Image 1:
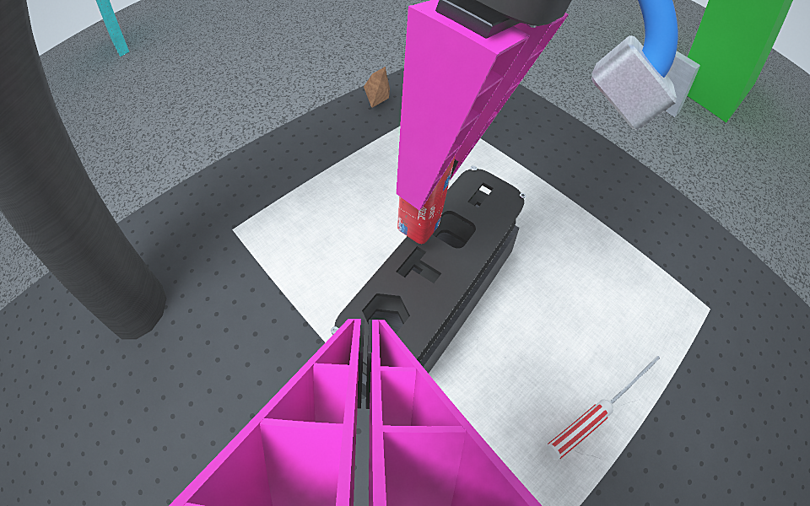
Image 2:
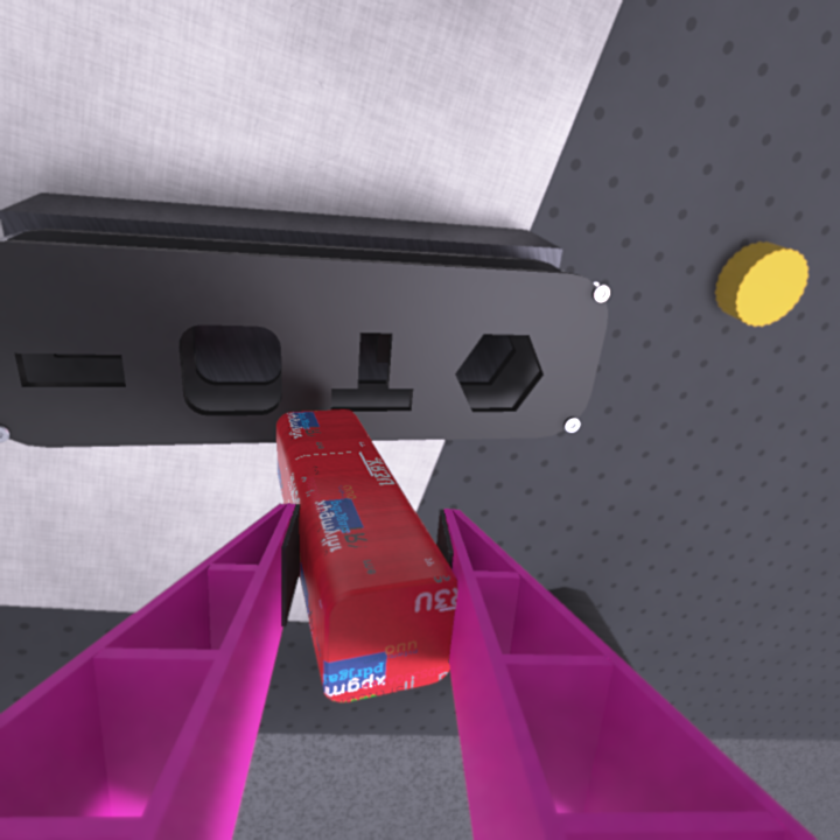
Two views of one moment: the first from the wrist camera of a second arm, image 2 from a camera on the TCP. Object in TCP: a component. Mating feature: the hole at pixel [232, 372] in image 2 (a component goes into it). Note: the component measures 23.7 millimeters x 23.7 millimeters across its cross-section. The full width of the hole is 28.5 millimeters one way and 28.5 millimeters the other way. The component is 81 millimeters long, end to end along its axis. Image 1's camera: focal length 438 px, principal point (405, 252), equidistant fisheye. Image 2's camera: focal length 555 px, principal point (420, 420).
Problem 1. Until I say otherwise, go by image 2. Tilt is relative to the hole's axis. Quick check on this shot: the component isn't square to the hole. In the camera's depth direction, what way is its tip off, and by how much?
Away from the camera, 3°
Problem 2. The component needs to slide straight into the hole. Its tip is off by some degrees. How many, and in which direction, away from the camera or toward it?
3 degrees, away from the camera.
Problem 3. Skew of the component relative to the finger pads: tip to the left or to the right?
left
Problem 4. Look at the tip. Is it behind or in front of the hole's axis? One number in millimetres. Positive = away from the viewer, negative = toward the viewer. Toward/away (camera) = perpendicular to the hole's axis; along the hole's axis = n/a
+16.5
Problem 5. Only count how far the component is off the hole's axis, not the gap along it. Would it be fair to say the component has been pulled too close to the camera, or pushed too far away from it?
pushed
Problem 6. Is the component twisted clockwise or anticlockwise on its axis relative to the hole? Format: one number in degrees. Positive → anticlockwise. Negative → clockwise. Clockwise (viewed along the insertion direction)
0
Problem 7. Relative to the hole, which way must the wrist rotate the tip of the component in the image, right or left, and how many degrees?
Right, 6 degrees
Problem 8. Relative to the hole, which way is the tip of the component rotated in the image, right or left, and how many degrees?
Left, 6 degrees
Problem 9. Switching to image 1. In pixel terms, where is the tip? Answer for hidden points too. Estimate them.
(418, 225)
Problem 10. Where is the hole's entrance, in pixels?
(453, 229)
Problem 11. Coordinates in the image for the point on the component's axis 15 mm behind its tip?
(420, 214)
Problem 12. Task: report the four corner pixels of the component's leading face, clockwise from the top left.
(414, 206), (440, 222), (422, 245), (396, 228)
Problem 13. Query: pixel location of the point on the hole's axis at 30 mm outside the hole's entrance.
(460, 204)
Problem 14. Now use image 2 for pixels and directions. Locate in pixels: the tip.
(317, 447)
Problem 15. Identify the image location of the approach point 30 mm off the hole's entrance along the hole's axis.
(223, 413)
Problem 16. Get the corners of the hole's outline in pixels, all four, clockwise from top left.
(176, 323), (281, 326), (282, 415), (185, 416)
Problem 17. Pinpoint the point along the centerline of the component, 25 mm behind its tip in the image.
(333, 487)
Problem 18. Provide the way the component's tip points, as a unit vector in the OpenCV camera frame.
[-0.32, -0.37, 0.87]
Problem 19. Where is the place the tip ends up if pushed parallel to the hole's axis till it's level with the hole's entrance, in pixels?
(314, 423)
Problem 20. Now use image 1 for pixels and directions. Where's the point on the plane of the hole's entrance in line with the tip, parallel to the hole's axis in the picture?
(416, 238)
